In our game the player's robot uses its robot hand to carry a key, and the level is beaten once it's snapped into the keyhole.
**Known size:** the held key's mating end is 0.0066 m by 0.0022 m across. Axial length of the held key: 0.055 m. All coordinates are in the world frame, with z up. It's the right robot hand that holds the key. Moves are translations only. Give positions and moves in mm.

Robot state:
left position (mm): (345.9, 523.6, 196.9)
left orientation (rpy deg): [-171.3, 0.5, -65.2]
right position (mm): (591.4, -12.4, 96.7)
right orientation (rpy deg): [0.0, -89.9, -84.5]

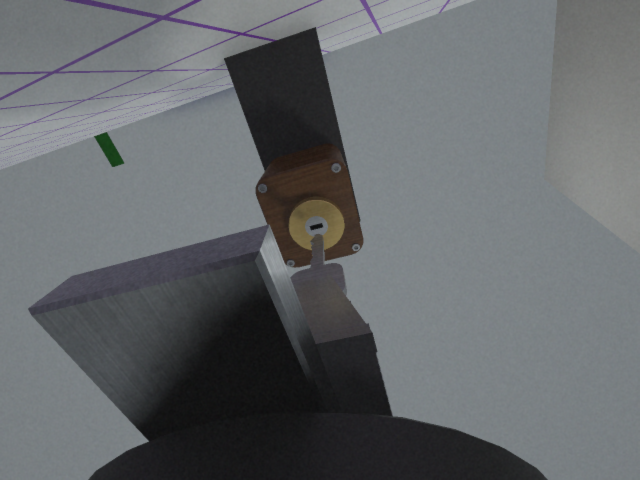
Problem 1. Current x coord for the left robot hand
345.9 mm

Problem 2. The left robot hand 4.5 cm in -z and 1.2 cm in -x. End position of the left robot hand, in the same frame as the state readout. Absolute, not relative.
(333.9, 523.6, 151.9)
